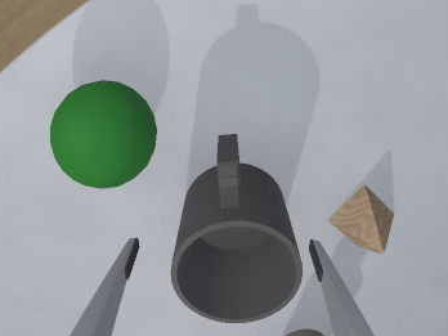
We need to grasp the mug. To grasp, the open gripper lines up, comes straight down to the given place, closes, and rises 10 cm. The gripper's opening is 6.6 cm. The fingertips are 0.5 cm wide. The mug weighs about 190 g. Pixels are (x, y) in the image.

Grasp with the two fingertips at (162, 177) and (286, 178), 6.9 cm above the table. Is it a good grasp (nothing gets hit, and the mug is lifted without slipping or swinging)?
No.
